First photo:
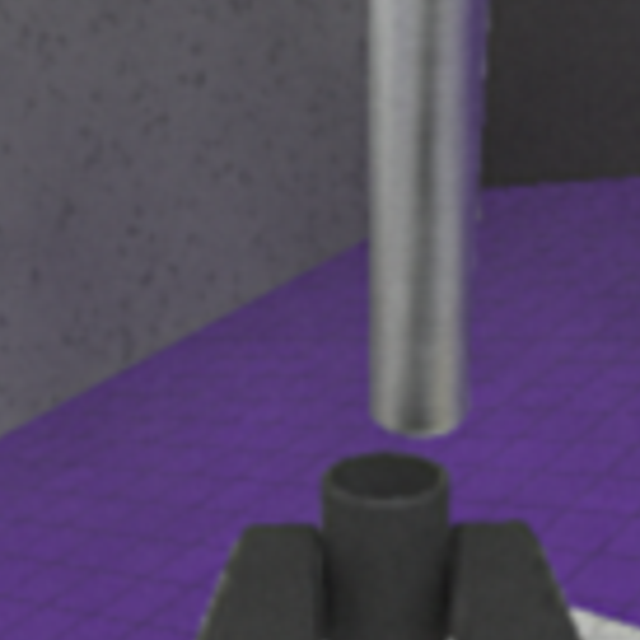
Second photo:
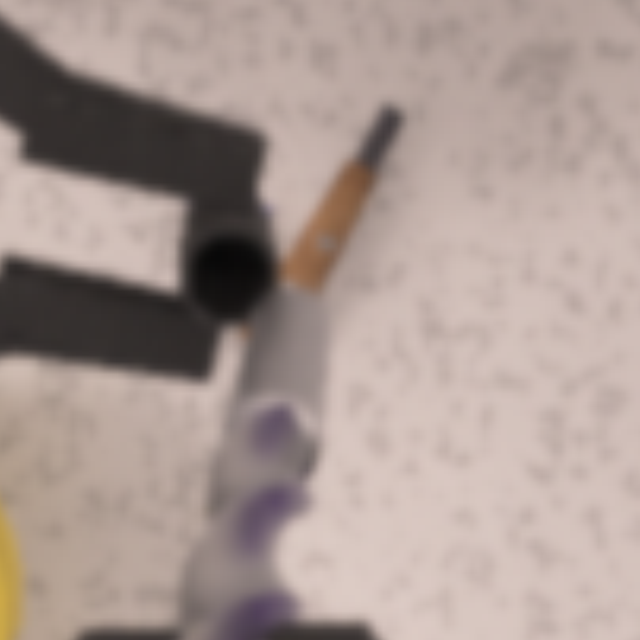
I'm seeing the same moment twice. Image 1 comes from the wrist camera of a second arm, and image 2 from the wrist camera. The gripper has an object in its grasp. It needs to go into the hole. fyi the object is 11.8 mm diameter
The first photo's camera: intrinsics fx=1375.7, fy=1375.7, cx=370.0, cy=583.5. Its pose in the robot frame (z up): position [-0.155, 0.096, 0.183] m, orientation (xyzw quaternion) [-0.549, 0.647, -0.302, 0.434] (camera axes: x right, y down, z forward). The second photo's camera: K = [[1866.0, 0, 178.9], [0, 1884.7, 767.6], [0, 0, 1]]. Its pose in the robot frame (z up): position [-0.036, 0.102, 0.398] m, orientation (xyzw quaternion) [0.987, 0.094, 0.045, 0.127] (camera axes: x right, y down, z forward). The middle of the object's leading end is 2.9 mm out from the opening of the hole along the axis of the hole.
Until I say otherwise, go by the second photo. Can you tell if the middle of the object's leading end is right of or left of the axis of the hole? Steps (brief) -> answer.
Leading end at (292, 326), hole at (229, 278)
Gap along the axis ≈ 2.9 mm
Pushed straight in, it lands at (291, 321)
Its miss has a component of 62.3 px right
Scale that way ≈ 7.02 px/mm
Offset = 62.3 / 7.02 = 8.9 mm
Answer: Right

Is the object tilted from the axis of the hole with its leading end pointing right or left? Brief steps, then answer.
Leading end at (292, 326)
50 mm back along its center line: (273, 429)
If it were straight, that would be at (310, 429)
The difference has a component of 37.7 px left
At about 8.48 px/mm, that's 37.7 / 8.48 = 4.4 mm
Its back end leans asin(4.4 / 50) = 5° that way, so its leading end points right
Answer: Right

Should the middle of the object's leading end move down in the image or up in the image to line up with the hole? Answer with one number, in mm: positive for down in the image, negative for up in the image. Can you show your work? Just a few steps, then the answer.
Leading end at (292, 326), hole at (229, 278)
Gap along the axis ≈ 2.9 mm
Pushed straight in, it lands at (291, 321)
Its miss has a component of 43.6 px down in the image
Scale that way ≈ 7.12 px/mm
Offset = 43.6 / 7.12 = 6.1 mm
Answer: -6.1
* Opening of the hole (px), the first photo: (385, 475)
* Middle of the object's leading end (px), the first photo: (417, 418)
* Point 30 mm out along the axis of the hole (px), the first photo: (381, 207)
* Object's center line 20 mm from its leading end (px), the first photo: (422, 254)
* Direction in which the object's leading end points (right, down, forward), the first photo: [-0.01, 0.83, 0.55]
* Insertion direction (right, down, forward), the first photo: [0.02, 0.88, 0.48]
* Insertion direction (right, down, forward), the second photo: [0.01, -0.45, 0.89]
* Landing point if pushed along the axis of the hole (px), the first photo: (417, 440)

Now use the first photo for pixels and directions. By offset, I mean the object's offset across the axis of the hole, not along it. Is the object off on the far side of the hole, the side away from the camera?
Yes

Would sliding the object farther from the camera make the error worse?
Yes

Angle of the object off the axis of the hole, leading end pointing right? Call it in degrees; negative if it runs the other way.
-1

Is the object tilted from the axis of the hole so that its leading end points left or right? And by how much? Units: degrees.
1° left
